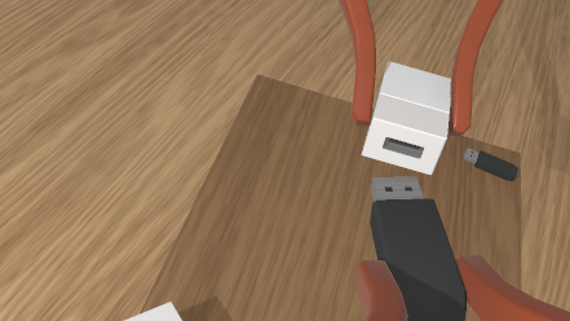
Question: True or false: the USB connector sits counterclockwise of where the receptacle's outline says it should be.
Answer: True.

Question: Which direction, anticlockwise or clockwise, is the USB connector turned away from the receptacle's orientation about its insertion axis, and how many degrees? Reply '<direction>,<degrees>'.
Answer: anticlockwise,8

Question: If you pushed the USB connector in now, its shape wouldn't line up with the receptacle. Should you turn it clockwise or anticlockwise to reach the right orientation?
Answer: Turn it clockwise.

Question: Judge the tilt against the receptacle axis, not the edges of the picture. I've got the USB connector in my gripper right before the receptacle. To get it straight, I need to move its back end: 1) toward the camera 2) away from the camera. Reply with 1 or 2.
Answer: 2

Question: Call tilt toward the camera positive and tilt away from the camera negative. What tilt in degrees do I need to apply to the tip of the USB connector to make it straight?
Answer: +8°

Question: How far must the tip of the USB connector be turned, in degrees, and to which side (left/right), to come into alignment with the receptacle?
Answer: 17 degrees, right

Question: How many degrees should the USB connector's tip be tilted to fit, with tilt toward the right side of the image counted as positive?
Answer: 17°

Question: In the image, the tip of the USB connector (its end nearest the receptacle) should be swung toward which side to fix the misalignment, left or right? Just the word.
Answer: right

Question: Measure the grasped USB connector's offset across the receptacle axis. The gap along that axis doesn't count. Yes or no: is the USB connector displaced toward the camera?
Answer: Yes

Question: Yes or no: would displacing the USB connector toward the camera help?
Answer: No

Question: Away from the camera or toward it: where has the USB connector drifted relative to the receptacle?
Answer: Toward it
